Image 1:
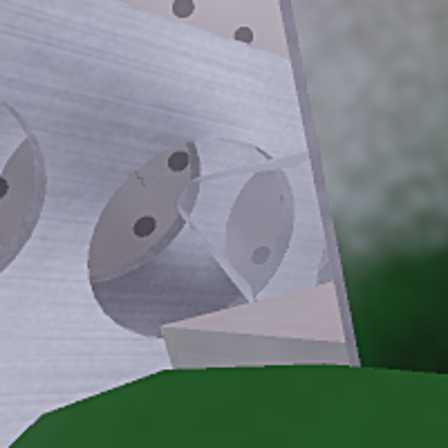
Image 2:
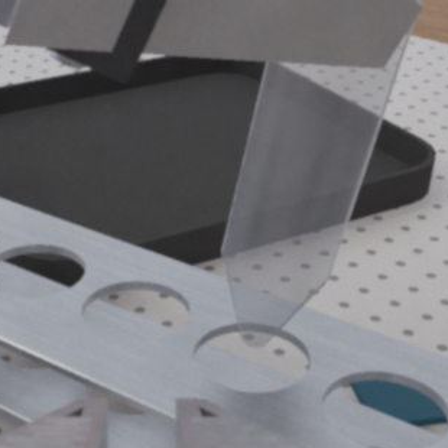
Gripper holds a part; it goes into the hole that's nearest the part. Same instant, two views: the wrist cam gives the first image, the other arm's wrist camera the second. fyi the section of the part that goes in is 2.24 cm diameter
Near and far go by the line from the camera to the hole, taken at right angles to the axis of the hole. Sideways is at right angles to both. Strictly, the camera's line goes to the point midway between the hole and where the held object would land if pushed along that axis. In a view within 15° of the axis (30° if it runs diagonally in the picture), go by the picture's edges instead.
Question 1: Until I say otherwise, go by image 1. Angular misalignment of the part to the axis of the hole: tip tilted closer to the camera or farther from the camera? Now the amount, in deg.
7° closer
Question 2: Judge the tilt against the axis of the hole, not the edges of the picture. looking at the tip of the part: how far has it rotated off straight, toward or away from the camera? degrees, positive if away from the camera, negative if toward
-7°
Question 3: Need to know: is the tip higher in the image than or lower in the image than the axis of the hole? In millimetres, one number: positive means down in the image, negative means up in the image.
-3.9
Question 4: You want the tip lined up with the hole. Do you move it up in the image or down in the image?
Down
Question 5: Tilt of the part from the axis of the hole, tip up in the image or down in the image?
Down
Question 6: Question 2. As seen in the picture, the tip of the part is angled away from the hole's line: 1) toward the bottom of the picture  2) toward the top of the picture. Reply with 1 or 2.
1
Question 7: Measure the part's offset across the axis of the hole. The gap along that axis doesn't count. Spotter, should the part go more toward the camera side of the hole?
No
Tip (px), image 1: [199, 199]
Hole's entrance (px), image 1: [201, 237]
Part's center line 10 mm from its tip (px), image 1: [264, 218]
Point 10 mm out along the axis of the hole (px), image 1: [252, 262]
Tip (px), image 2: [253, 339]
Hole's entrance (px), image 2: [251, 356]
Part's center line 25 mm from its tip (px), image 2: [281, 240]
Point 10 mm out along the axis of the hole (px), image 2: [255, 316]
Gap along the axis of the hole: 0.5 mm
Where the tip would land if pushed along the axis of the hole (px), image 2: [253, 341]
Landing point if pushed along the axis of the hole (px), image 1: [196, 197]
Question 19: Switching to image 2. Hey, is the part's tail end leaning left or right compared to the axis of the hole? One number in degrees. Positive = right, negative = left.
9
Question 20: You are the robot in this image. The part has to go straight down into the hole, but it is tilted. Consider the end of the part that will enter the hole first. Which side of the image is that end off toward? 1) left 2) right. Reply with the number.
1
